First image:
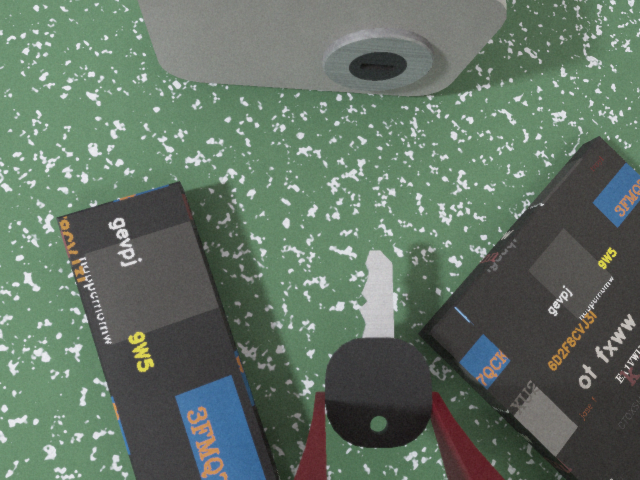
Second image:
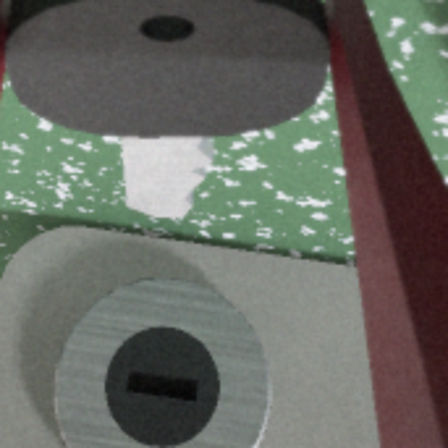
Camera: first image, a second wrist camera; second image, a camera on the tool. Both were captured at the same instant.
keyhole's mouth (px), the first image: (377, 67)
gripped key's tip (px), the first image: (374, 251)
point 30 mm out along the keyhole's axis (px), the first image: (380, 188)
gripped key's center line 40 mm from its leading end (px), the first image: (378, 425)
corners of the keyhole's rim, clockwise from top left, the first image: (361, 63), (396, 65), (393, 70), (359, 68)
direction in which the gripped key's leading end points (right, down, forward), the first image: [-0.01, -0.99, 0.15]
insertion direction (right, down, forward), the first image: [0.00, -0.99, 0.15]
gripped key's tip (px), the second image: (169, 207)
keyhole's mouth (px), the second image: (162, 385)
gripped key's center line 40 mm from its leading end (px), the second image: (167, 8)
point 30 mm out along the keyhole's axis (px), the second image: (161, 314)
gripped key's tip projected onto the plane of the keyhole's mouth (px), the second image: (169, 333)
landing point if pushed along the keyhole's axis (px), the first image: (371, 79)
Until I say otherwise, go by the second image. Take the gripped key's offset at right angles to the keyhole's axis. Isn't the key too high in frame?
Yes
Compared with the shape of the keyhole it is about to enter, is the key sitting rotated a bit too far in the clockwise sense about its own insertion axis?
No
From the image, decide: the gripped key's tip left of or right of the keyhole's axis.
right
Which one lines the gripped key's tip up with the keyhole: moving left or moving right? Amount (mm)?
left, 0.8 mm
